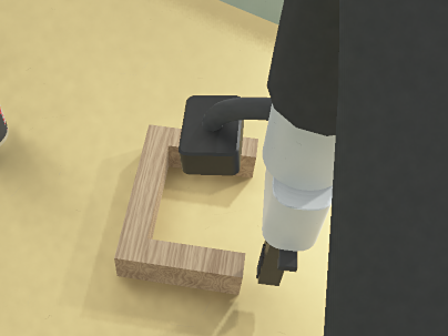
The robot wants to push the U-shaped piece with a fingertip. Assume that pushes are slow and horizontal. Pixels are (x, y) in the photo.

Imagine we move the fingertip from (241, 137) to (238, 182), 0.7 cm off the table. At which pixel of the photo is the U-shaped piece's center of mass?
(176, 202)

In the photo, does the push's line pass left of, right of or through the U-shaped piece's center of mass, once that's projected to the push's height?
Right of it

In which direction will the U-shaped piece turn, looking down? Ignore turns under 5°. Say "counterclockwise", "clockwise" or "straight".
clockwise
